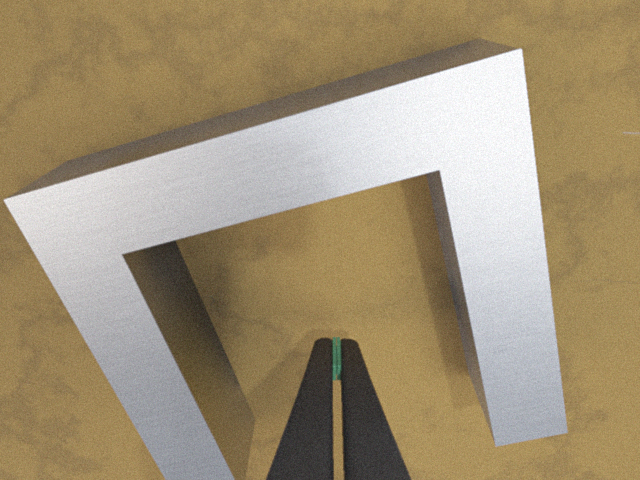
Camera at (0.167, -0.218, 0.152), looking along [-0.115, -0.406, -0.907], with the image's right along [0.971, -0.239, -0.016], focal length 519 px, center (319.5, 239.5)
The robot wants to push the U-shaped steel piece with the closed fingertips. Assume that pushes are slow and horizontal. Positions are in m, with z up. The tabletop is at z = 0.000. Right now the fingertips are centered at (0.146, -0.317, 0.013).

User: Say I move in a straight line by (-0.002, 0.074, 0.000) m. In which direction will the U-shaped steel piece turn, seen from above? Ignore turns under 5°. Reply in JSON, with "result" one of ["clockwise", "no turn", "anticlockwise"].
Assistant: {"result": "no turn"}

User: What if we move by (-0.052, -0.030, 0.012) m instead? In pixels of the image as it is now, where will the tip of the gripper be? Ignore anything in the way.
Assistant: (207, 464)

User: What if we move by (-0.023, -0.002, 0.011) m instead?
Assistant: (266, 383)

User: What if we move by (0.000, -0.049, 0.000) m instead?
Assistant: (366, 451)

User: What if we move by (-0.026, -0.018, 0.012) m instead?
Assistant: (271, 426)

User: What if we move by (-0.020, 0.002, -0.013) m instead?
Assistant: (277, 327)

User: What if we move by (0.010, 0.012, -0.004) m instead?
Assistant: (359, 299)
